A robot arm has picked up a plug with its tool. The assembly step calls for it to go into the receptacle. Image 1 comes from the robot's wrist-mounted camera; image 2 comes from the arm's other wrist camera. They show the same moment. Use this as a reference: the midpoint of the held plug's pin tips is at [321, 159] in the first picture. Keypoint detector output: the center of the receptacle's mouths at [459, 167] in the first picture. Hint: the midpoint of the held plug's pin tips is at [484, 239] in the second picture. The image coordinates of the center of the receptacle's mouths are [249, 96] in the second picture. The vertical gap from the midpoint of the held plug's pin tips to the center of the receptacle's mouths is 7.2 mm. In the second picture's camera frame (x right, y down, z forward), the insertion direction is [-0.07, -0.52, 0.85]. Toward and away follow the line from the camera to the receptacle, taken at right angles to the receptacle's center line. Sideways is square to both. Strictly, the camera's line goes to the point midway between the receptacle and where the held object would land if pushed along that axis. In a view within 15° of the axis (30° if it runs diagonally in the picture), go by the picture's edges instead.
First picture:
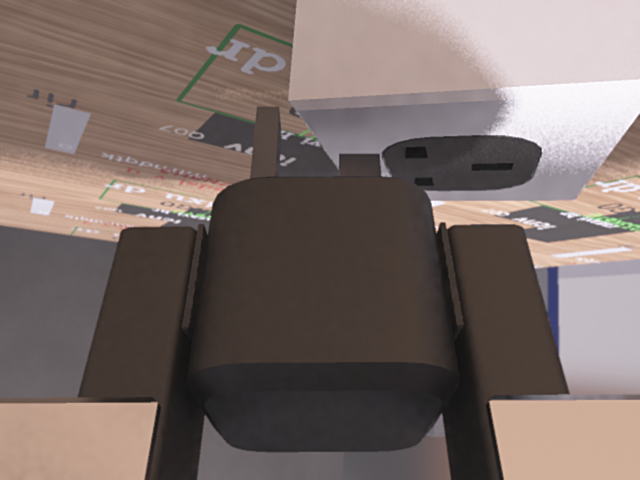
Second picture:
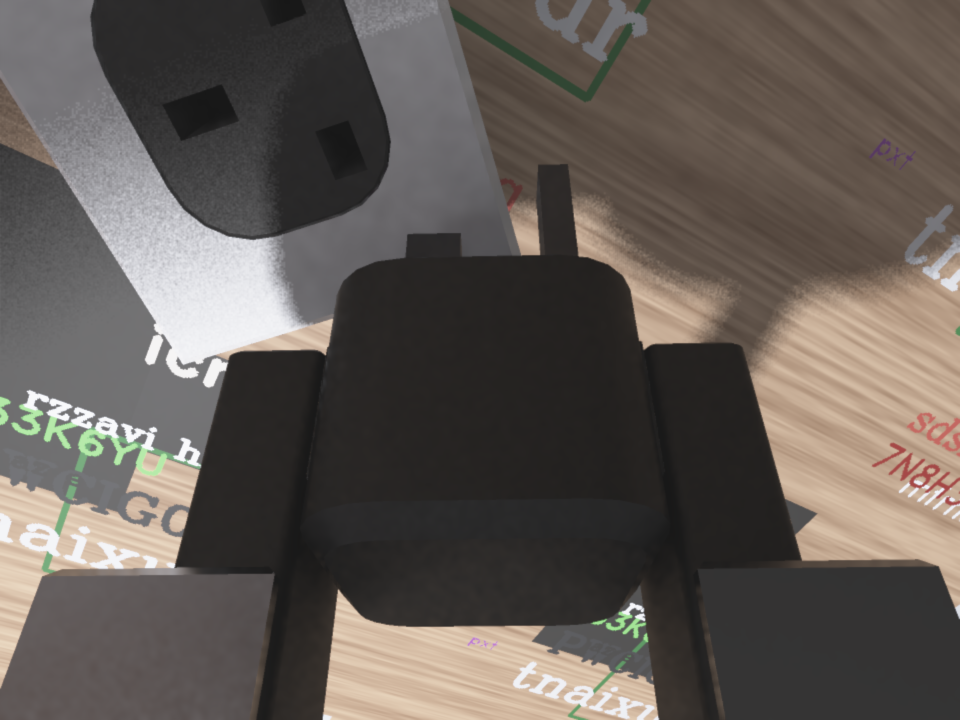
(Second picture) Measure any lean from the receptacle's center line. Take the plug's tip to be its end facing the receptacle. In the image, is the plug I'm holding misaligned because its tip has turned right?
No
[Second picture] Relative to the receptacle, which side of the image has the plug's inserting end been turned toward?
Left
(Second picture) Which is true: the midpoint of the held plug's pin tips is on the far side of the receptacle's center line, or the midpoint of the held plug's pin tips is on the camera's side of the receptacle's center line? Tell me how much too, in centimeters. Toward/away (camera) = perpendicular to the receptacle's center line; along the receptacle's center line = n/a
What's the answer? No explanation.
0.69 cm to the far side
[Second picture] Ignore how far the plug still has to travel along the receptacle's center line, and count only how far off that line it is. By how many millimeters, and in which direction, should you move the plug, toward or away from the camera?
6.9 mm toward the camera
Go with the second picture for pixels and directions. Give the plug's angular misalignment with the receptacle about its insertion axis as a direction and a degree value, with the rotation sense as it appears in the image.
clockwise 14 deg
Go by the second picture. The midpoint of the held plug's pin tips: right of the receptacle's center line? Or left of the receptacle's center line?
right
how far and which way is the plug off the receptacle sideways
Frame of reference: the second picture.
38.0 mm right
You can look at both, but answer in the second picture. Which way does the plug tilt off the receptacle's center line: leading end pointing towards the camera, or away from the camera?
towards
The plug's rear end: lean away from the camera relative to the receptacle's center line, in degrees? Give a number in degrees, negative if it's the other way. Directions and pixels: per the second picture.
+24
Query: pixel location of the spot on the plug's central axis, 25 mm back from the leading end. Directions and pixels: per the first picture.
[322, 264]
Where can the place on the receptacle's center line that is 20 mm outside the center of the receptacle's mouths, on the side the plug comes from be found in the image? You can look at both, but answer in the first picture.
[457, 249]
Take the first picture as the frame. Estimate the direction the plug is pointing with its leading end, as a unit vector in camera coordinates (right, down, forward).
[0.00, -0.82, 0.57]
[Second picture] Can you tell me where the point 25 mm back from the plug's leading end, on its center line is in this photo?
[485, 376]
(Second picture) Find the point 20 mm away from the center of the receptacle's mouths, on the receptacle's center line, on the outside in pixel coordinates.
[210, 125]
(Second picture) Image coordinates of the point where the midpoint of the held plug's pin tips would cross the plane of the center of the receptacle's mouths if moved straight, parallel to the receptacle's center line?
[481, 223]
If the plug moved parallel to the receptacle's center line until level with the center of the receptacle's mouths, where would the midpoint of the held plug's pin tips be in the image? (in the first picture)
[323, 125]
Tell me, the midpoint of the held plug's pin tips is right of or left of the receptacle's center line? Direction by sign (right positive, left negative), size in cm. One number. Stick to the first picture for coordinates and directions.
-3.00
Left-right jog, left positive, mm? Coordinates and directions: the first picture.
-30.0 mm
